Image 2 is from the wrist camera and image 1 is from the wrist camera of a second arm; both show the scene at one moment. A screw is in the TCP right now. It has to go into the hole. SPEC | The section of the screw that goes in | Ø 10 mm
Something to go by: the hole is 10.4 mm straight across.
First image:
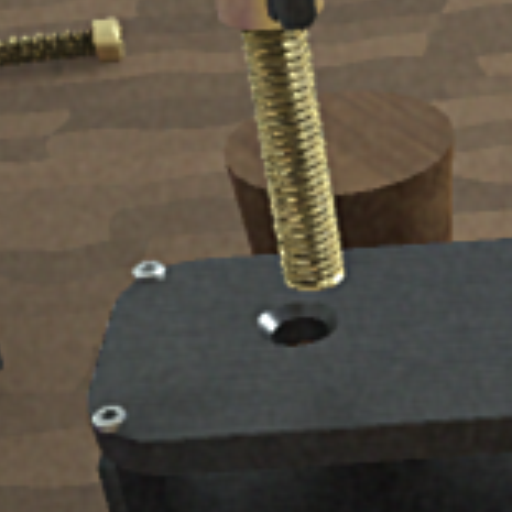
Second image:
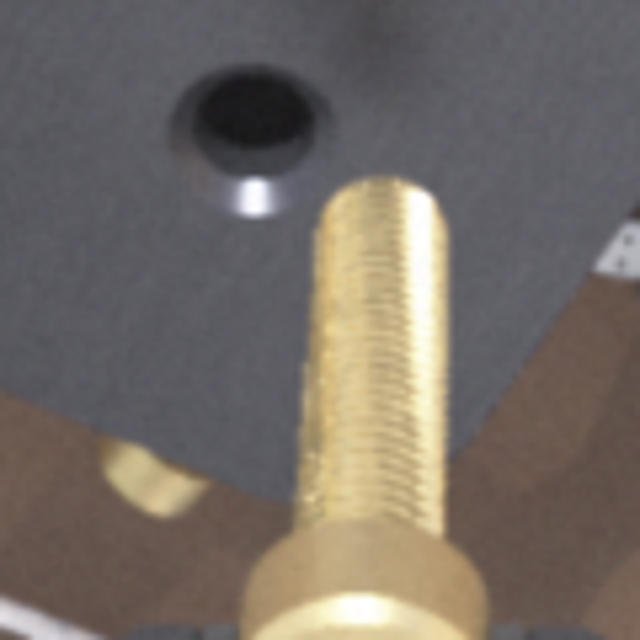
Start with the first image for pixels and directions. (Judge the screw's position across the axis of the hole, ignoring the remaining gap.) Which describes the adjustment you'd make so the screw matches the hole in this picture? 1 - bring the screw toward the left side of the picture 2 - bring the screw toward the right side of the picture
1
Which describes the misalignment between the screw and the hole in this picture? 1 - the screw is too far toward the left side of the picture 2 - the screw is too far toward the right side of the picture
2
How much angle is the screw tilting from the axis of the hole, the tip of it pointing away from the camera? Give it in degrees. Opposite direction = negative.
-1
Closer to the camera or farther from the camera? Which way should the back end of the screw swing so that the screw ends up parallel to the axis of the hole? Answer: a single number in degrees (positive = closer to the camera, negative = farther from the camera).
1
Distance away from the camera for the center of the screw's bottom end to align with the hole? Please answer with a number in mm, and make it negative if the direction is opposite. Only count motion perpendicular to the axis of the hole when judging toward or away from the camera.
9.9
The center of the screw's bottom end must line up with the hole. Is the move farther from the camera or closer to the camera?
farther
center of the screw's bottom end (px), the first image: (314, 277)
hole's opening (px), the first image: (298, 323)
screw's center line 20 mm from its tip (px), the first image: (296, 166)
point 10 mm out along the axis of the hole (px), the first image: (290, 273)
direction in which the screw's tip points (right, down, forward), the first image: [0.07, 0.80, 0.60]
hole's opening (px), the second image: (253, 140)
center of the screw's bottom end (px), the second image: (382, 229)
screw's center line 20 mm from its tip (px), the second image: (375, 378)
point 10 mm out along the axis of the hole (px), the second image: (248, 203)
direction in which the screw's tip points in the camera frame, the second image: [0.04, -0.60, 0.80]
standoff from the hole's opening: 14.4 mm
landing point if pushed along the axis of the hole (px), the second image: (381, 137)
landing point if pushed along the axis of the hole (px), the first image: (325, 350)
